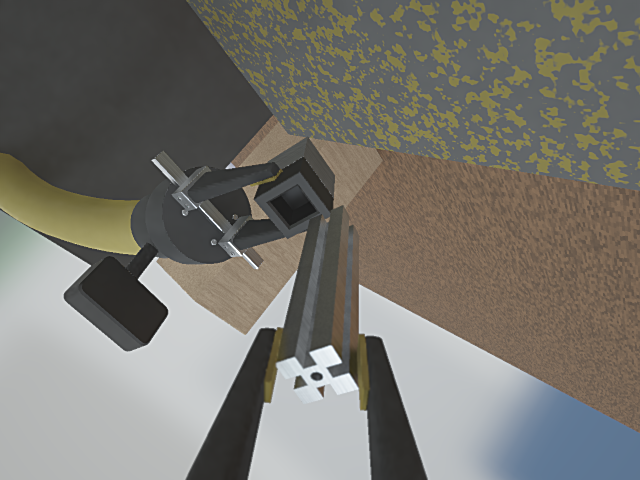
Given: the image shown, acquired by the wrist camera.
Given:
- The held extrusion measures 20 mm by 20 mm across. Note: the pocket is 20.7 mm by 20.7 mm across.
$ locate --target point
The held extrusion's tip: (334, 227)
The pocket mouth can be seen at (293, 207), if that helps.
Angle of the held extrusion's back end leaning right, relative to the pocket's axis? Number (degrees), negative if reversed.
-2.5
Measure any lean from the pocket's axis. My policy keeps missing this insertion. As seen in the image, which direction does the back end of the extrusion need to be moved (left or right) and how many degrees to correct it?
Right, 2.5 degrees
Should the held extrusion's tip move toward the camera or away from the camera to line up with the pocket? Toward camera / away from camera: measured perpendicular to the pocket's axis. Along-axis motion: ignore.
away
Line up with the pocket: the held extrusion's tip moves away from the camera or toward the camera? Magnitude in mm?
away, 8.5 mm
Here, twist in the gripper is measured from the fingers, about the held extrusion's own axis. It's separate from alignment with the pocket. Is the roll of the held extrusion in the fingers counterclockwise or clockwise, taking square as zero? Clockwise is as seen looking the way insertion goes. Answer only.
counterclockwise
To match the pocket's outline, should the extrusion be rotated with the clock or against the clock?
against
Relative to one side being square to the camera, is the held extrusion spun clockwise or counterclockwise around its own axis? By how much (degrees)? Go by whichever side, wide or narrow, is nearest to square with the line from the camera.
counterclockwise, 32.0°
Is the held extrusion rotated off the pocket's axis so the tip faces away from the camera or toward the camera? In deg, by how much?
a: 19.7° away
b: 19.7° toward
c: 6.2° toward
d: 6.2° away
d
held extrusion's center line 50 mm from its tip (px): (328, 280)
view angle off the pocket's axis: 31.7°
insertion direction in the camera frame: [0.06, -0.58, 0.81]
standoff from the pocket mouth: 28.2 mm
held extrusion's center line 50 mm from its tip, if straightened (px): (331, 290)
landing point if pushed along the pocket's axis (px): (335, 201)
